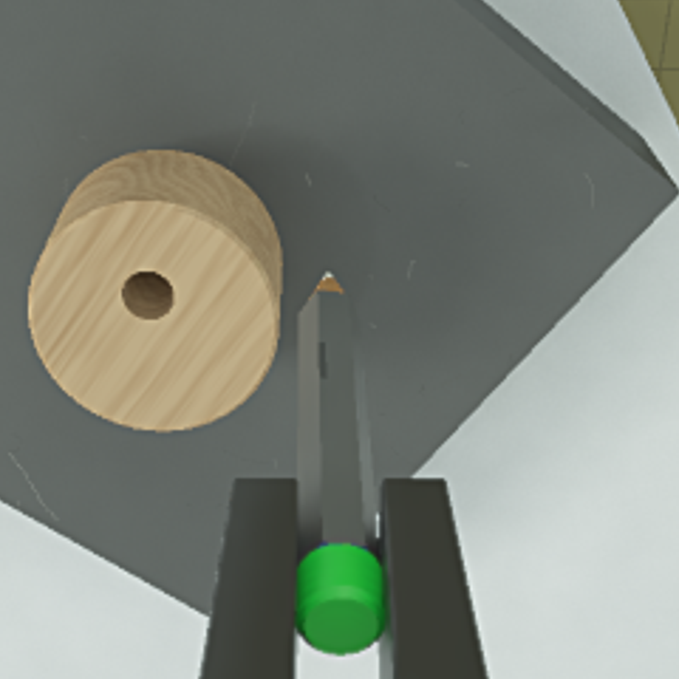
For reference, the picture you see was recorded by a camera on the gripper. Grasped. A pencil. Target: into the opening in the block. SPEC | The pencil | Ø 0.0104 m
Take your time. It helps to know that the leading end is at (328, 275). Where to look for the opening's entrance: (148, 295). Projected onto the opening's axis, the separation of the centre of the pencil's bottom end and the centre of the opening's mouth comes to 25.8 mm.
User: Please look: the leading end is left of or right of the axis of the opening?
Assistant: right
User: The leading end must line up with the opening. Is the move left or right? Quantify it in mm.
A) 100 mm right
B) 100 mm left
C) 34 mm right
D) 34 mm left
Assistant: D
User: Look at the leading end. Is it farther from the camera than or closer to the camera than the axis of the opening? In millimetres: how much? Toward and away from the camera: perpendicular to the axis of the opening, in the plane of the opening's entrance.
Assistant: closer, 21 mm
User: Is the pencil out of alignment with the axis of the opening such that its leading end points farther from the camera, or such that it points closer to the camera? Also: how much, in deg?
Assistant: farther, 0.3°
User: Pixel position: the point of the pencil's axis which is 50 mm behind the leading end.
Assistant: (333, 412)
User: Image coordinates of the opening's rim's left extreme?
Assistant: (121, 291)
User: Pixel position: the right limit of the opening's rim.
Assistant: (174, 299)
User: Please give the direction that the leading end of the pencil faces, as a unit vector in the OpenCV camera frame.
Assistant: [0.00, -0.59, 0.81]
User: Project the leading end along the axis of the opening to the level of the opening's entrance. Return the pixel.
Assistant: (327, 222)
